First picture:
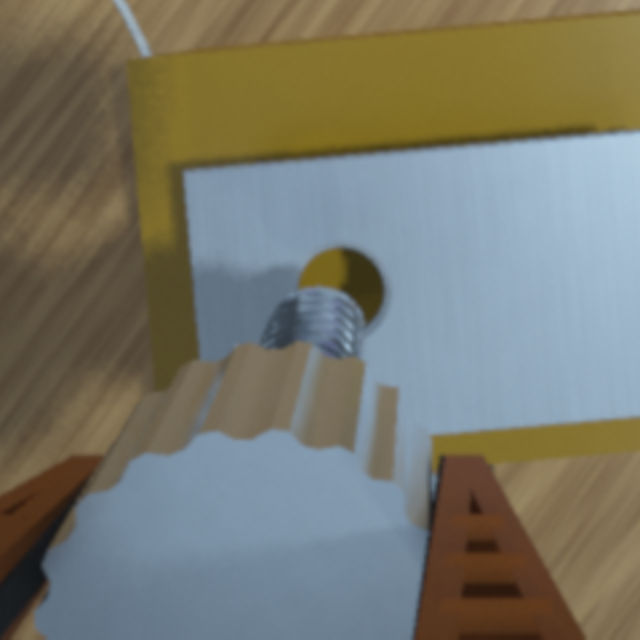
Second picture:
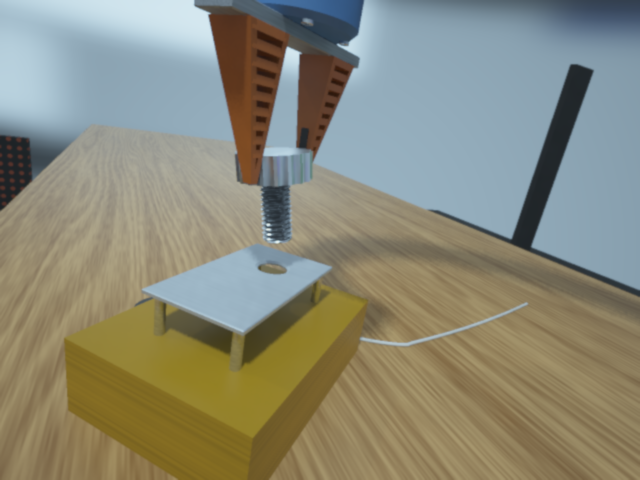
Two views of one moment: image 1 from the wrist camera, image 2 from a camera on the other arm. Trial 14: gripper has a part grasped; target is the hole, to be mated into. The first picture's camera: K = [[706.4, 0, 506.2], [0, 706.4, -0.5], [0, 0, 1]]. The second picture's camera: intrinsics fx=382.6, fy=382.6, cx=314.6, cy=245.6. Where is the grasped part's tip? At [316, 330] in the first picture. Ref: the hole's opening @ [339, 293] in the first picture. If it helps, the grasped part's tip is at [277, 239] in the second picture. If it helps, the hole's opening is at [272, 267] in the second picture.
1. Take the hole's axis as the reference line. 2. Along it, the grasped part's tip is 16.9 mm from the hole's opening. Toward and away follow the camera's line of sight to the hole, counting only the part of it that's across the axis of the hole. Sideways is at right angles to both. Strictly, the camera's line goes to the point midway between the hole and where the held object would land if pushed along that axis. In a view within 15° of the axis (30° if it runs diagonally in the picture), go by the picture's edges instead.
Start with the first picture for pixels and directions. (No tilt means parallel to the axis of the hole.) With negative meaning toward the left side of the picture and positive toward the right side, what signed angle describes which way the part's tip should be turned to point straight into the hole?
+9°

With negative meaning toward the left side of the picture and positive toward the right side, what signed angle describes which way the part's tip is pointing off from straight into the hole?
-9°

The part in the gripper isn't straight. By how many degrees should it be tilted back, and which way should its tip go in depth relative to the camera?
3°, tip away from the camera

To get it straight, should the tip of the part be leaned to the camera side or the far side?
Lean it 3° to the far side.

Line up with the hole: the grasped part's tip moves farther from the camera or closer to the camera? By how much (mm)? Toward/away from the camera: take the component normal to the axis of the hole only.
Farther, 1 mm
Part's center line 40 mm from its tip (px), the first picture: [258, 551]
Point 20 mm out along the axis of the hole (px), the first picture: [309, 345]
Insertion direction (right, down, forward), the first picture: [0.00, 0.00, 1.00]
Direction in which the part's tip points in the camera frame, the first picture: [-0.11, -0.13, 0.99]
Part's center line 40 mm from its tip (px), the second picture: [274, 163]
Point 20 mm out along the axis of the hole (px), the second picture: [277, 232]
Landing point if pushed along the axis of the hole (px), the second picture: [273, 267]
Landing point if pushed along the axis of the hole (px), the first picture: [341, 287]
